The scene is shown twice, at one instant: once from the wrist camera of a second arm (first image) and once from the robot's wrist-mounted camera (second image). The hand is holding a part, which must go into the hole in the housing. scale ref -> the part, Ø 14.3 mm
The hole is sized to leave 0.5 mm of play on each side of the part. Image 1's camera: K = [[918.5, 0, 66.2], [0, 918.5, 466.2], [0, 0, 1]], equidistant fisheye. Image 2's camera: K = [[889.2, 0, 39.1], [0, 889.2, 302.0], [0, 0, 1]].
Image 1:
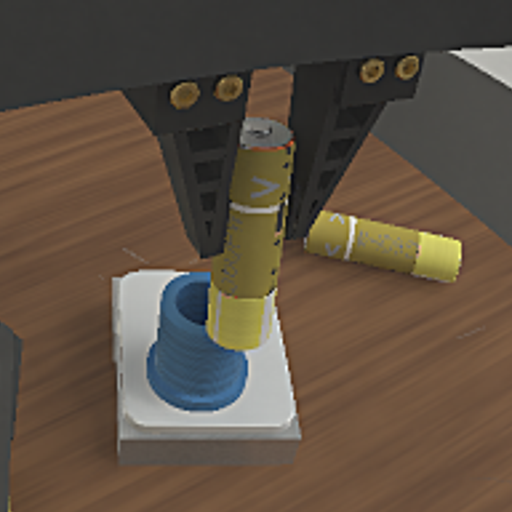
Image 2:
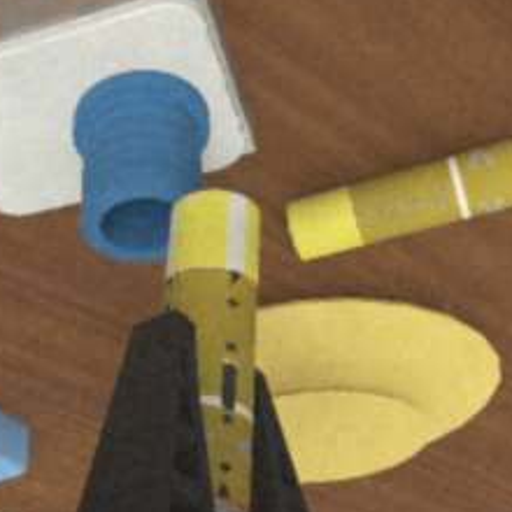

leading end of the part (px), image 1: (238, 331)
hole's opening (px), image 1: (207, 302)
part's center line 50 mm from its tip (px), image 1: (258, 131)
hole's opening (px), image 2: (142, 225)
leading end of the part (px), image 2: (215, 214)
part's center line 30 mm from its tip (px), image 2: (204, 379)
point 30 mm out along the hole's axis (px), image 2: (146, 374)
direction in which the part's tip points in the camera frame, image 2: [0.15, -0.87, 0.47]
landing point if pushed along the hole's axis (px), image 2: (213, 190)
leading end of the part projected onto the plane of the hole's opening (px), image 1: (235, 346)
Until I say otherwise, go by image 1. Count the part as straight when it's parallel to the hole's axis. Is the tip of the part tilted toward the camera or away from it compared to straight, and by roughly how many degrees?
Toward the camera, 7°
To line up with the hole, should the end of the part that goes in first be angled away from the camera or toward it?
away
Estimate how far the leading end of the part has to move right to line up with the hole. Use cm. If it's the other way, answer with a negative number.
-0.82
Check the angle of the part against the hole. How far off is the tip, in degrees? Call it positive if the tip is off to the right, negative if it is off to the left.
+3°
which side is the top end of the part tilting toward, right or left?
left
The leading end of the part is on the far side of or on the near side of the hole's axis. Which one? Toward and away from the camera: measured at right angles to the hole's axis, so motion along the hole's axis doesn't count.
near side
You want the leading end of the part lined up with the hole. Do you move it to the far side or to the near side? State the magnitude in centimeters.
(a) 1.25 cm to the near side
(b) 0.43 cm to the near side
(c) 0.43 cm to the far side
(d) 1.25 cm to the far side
d
